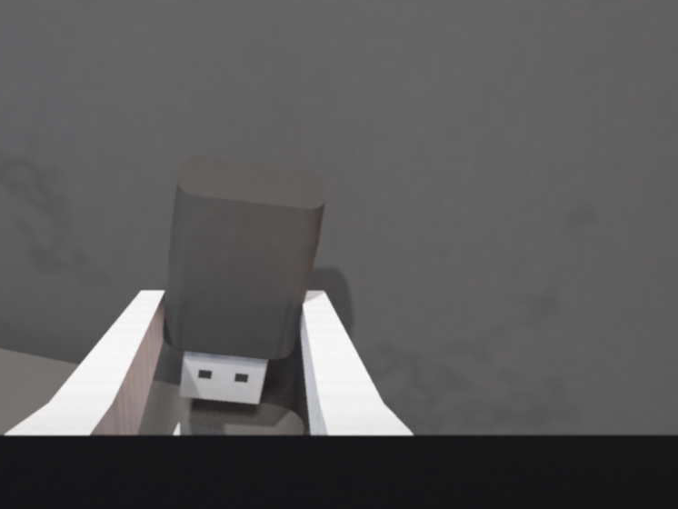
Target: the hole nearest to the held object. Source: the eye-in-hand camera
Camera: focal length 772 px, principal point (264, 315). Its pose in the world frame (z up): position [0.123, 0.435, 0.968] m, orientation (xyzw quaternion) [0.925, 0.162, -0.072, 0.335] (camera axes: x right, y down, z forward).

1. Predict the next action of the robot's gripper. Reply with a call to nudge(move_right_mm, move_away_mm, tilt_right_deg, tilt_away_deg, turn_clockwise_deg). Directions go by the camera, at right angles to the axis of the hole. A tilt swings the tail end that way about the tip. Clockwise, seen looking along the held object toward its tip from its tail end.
nudge(-1.4, 1.9, -6, 5, 14)
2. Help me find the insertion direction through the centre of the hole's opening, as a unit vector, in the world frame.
[0.22, -0.98, 0.00]
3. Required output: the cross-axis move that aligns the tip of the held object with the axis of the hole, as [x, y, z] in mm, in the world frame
[-1.9, -0.4, -1.4]
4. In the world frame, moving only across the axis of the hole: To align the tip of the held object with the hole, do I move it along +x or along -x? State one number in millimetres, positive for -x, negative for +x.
2
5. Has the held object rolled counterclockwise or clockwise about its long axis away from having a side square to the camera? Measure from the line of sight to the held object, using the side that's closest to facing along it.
counterclockwise
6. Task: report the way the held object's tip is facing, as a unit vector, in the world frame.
[0.10, -0.99, -0.06]
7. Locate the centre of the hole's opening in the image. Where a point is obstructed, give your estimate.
(210, 440)
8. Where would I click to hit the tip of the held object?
(220, 389)
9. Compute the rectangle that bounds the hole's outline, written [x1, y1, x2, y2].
[169, 421, 252, 459]
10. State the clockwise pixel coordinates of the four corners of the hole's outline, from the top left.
(179, 421), (252, 436), (243, 459), (169, 443)
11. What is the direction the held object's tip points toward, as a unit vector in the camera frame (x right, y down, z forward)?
[-0.14, 0.72, 0.68]
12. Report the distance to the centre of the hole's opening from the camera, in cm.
12.9 cm
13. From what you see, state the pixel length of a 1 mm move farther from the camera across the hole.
4.6
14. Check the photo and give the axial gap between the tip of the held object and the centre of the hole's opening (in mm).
13
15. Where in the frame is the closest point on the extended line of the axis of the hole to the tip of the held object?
(210, 381)
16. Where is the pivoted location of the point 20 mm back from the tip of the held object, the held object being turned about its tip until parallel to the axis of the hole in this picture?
(220, 283)
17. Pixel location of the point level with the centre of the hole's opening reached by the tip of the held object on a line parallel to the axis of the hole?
(219, 448)
